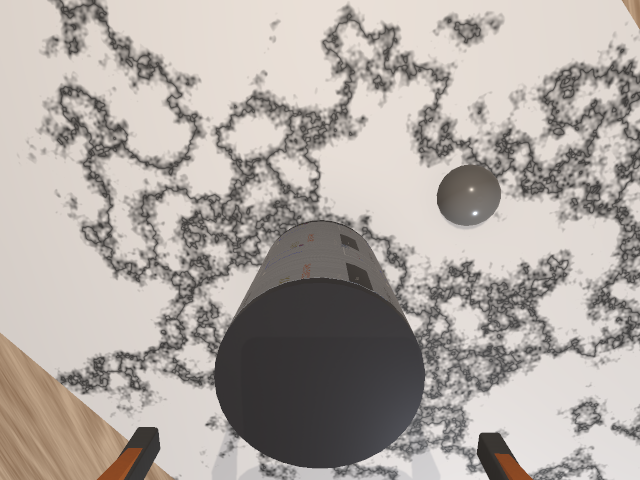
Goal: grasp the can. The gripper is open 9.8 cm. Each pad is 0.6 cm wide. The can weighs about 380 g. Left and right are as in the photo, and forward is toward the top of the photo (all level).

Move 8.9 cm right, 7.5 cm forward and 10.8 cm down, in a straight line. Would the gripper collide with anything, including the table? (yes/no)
yes
